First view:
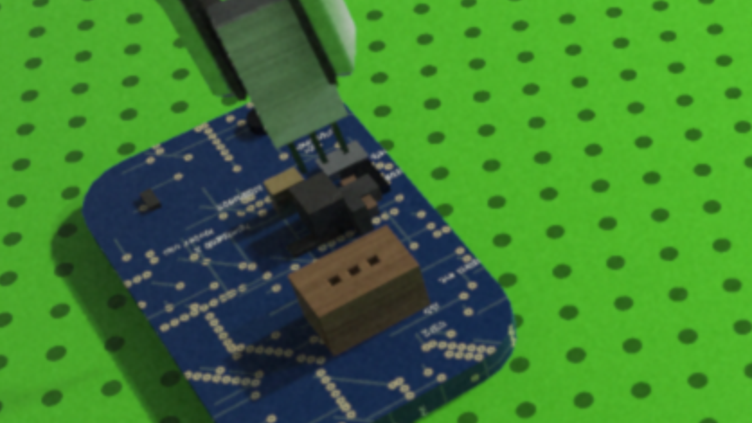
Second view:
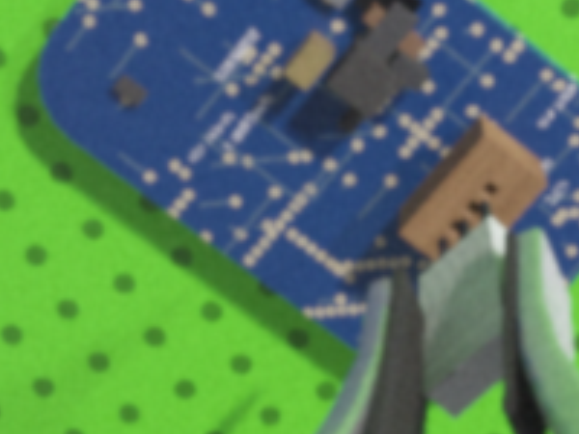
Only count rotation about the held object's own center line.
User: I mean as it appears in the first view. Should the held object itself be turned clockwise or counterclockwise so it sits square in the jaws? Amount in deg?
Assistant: Clockwise, 23°
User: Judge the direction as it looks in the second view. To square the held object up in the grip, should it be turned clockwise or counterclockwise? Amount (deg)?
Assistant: Clockwise, 23°
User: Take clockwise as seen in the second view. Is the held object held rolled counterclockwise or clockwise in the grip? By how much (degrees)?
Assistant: Counterclockwise, 23°
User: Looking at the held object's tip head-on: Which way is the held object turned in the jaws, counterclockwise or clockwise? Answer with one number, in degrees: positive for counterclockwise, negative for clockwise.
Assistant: -23
